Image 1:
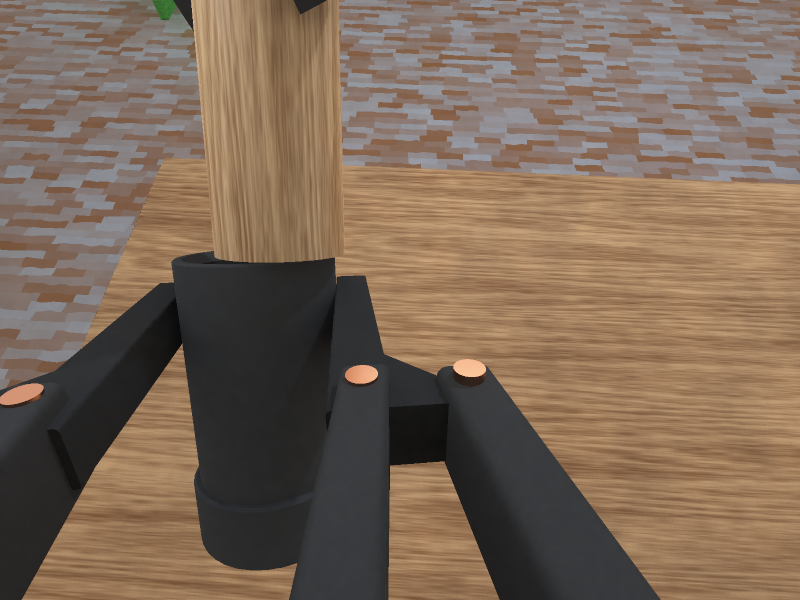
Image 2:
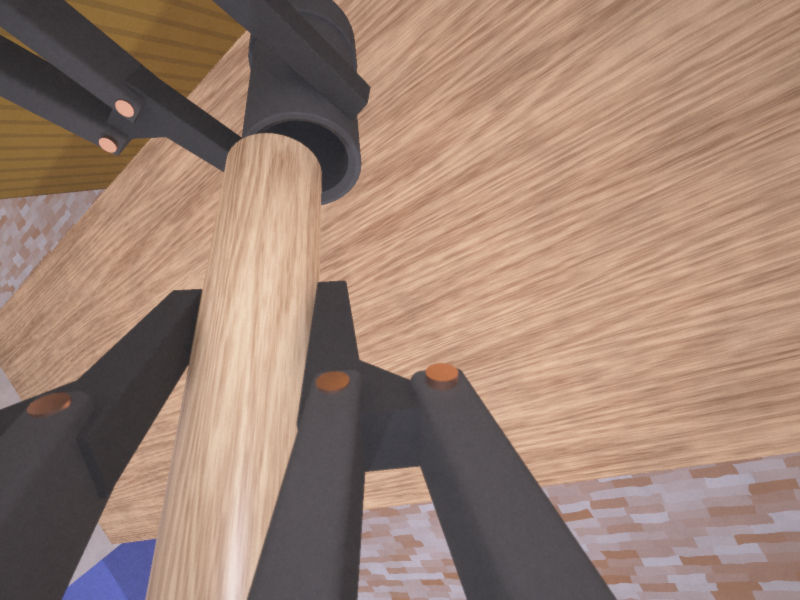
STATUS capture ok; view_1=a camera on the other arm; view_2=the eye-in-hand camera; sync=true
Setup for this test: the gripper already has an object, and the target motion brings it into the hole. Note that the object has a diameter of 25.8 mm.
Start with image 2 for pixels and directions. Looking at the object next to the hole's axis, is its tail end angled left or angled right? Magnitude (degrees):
1° left
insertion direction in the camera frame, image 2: [-0.11, -0.84, 0.53]
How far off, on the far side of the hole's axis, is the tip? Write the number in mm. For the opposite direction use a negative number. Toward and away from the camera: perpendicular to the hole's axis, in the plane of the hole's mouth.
+2.9
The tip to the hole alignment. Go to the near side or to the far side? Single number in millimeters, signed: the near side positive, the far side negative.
+2.9
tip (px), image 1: (281, 253)
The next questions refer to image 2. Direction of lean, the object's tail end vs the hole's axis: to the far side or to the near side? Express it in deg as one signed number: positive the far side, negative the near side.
+1
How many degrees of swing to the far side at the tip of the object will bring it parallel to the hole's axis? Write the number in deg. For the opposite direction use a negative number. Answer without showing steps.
+1
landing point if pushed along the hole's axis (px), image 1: (282, 256)
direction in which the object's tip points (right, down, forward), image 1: [-0.01, 0.97, 0.23]
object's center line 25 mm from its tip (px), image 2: (268, 241)
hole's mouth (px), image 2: (302, 165)
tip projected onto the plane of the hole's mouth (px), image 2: (275, 170)
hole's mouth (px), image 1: (256, 254)
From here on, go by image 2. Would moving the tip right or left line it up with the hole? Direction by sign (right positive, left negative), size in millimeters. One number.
+7.3
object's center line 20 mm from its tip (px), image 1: (276, 151)
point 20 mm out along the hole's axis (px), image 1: (247, 157)
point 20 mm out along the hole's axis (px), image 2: (301, 218)
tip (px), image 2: (275, 172)
